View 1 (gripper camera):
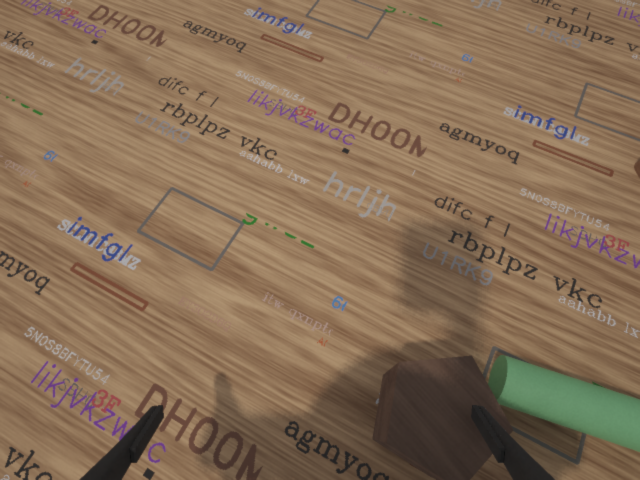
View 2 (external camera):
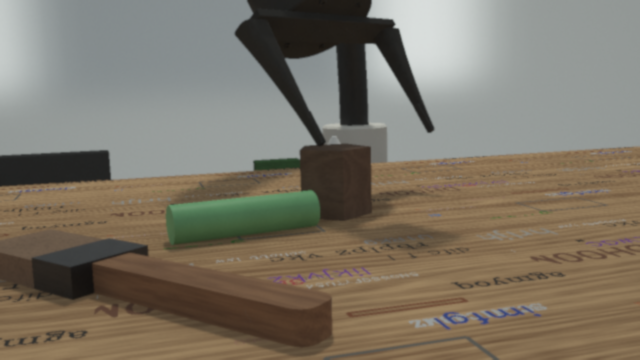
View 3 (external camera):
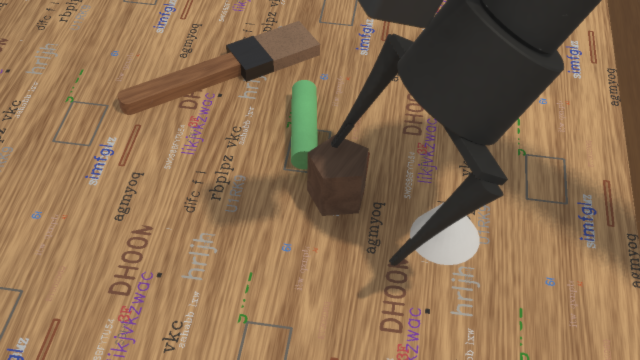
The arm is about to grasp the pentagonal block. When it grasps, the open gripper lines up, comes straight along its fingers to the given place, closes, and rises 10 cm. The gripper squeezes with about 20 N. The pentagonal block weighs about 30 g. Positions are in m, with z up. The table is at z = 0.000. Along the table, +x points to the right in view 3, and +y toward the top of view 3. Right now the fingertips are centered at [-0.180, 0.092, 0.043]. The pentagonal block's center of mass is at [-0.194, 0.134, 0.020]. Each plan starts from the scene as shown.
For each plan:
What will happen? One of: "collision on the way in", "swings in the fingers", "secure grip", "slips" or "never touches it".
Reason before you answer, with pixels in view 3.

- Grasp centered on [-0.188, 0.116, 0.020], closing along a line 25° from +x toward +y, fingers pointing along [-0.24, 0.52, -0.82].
Open fingertips: [279, 219] and [411, 173]
Their height above the table: 0.020 m
Way in: clear.
The fingers overlap it by 0.009 m from their tips.
They meet a corner or a slope.
That's too steep for friction to hold.
Answer: slips

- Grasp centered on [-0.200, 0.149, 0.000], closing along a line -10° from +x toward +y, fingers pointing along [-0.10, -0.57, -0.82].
Open fingertips: [261, 170] and [398, 189]
Their height above the table: 0.000 m
Way in: a finger hits the table at [260, 167].
Answer: collision on the way in

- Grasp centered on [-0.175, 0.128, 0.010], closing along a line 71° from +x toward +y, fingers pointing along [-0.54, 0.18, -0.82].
Open fingertips: [342, 246] and [383, 143]
Their height above the table: 0.010 m
Way in: clear.
The fingers overlap it by 0.003 m from their tips.
They meet a corner or a slope.
That's too steep for friction to hold.
Answer: slips
